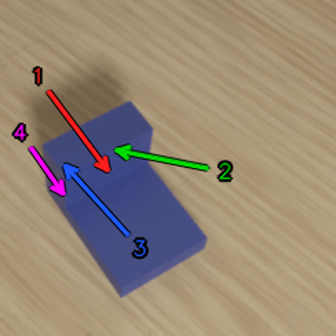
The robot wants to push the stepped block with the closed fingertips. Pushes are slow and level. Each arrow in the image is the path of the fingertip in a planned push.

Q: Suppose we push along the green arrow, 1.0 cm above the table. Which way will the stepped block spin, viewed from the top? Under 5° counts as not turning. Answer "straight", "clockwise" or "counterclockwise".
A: counterclockwise

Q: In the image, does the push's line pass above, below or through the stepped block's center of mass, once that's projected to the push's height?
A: Above it

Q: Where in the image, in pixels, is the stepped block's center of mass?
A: (113, 189)

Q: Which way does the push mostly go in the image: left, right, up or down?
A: left

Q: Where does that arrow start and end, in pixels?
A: From (206, 168) to (117, 150)
